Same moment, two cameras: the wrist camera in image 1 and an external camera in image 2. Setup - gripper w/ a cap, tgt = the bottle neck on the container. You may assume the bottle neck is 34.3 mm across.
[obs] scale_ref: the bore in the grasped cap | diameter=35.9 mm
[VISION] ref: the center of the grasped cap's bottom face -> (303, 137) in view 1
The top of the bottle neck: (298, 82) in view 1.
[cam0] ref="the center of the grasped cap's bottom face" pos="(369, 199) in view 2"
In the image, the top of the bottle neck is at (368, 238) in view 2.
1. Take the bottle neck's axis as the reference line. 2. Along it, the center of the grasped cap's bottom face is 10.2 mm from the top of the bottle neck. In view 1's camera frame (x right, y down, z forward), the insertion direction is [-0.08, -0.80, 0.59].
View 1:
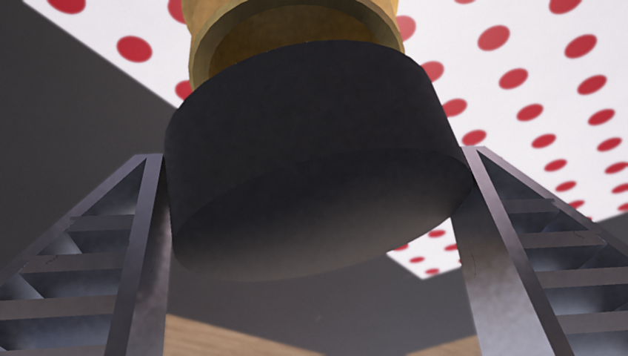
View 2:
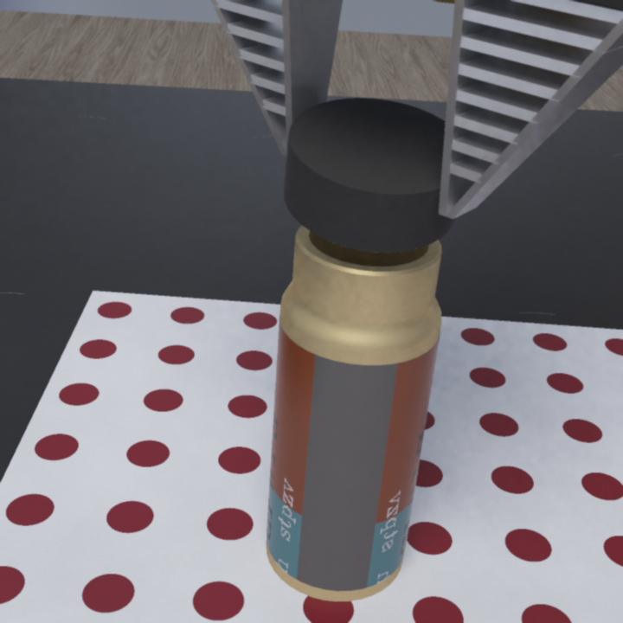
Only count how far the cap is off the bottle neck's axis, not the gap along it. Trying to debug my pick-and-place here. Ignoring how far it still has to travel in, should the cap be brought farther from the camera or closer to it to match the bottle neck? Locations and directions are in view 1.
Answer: Closer

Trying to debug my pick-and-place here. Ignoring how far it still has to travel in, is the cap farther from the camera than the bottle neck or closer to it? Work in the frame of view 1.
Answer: Farther

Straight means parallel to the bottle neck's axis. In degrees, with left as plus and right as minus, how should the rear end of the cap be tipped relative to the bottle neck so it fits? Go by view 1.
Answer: +8°

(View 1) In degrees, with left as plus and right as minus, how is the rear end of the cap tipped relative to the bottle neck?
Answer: -8°

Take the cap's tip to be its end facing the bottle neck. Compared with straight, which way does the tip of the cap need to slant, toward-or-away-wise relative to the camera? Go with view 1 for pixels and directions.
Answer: Away from the camera

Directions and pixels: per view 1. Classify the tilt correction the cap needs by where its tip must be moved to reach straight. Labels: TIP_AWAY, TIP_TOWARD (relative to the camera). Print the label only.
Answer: TIP_AWAY
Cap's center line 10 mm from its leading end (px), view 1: (318, 196)
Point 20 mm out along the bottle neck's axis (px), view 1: (308, 186)
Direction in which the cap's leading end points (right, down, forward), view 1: [-0.22, -0.86, 0.46]
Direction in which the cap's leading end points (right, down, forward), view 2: [-0.10, 0.75, 0.65]
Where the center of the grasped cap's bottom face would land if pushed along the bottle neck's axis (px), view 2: (365, 240)
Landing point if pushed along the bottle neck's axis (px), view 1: (298, 88)
